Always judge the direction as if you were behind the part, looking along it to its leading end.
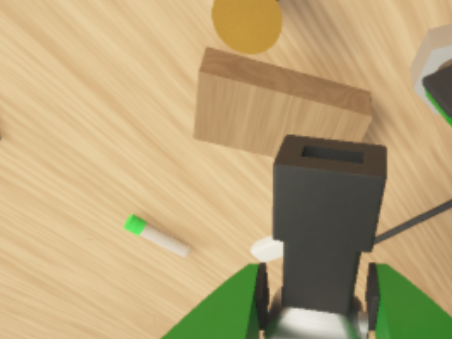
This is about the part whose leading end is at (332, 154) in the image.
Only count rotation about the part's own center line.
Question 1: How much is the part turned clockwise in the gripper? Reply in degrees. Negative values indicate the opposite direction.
-7

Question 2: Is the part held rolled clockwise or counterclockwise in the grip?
counterclockwise

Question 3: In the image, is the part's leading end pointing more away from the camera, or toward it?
toward
